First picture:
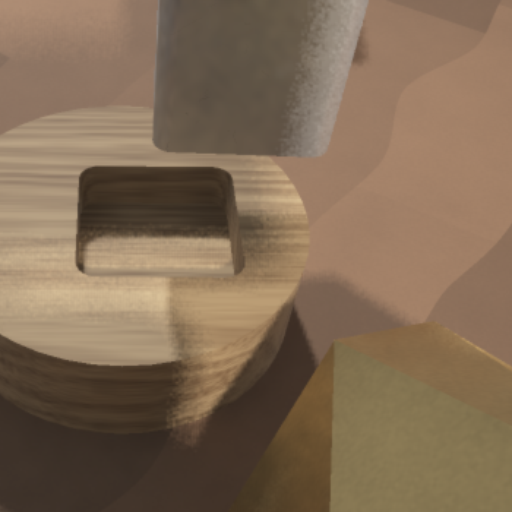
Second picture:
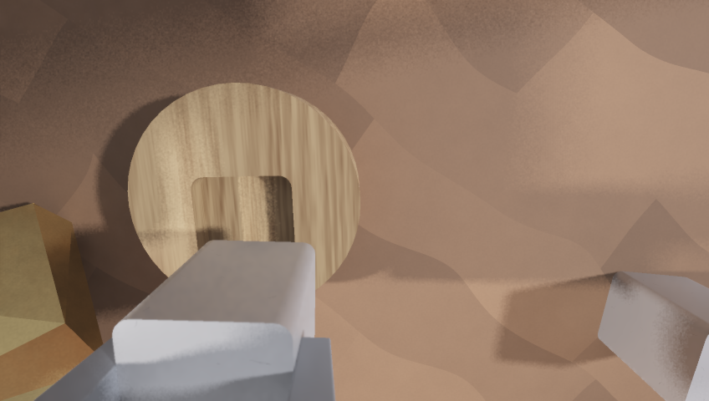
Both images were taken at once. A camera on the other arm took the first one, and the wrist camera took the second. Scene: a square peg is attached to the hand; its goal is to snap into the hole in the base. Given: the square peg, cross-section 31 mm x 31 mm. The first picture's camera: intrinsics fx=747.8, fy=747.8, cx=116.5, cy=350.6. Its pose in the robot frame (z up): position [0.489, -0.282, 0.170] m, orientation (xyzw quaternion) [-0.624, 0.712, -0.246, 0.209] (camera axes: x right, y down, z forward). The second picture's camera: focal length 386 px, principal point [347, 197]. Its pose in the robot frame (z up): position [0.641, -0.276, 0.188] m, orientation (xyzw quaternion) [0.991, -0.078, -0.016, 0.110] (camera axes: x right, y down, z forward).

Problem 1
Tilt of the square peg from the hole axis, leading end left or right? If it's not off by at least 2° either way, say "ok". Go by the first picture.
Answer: ok
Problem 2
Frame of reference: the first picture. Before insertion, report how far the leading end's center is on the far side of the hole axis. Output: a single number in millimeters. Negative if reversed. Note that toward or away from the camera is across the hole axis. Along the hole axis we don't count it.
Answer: 10.9
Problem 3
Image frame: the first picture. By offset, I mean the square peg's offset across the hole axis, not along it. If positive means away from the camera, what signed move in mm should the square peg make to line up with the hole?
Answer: -10.9 mm
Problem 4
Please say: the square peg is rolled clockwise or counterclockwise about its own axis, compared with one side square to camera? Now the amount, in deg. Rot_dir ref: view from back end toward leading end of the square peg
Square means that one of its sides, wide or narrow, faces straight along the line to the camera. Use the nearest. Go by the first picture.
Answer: Counterclockwise, 8°
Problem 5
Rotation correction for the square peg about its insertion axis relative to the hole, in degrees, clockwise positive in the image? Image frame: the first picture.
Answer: -3
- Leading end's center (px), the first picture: [236, 103]
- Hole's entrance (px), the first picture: [157, 218]
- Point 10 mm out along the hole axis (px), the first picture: [160, 178]
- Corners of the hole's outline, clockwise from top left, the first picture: [79, 165], [230, 167], [247, 277], [74, 276]
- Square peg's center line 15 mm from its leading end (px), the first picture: [248, 26]
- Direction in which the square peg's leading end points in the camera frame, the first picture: [-0.01, 0.61, 0.79]
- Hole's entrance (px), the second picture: [244, 225]
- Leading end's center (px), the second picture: [260, 293]
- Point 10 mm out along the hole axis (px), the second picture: [235, 235]
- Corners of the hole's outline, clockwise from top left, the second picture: [189, 177], [291, 175], [296, 270], [200, 272]
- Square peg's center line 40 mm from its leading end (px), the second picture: [209, 394]
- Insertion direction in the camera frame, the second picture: [0.02, -0.22, 0.98]
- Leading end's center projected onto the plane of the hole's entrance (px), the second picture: [274, 264]
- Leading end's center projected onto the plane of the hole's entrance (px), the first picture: [222, 189]
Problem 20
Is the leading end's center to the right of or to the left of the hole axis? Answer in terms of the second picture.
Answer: Right
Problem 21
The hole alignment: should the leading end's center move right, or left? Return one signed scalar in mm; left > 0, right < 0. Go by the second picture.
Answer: 9.4
